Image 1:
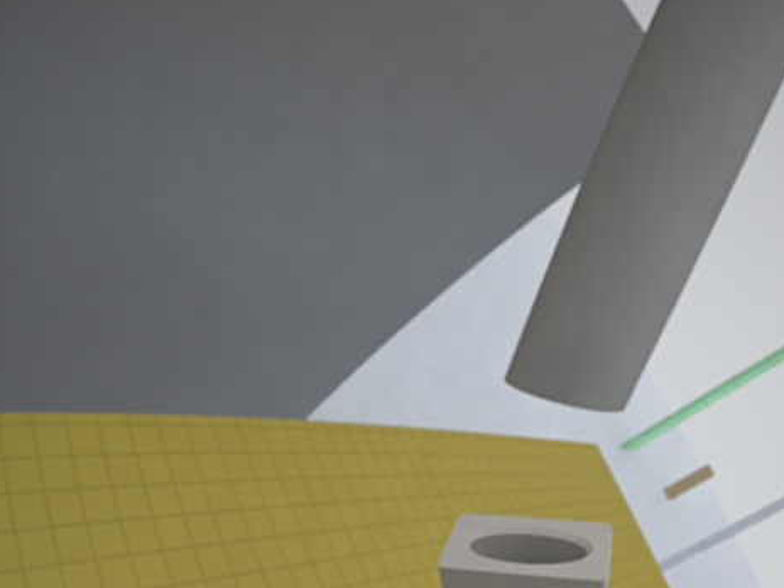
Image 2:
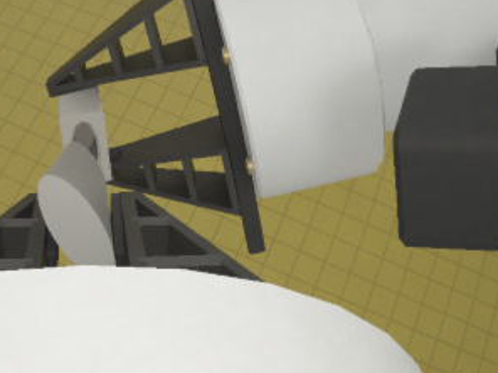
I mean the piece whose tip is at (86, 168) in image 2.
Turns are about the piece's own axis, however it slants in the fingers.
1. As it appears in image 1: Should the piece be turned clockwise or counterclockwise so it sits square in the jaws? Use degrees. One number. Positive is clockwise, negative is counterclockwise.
31
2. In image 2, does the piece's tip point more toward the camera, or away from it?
away
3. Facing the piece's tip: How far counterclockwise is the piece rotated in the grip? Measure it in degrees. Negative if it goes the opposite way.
-31
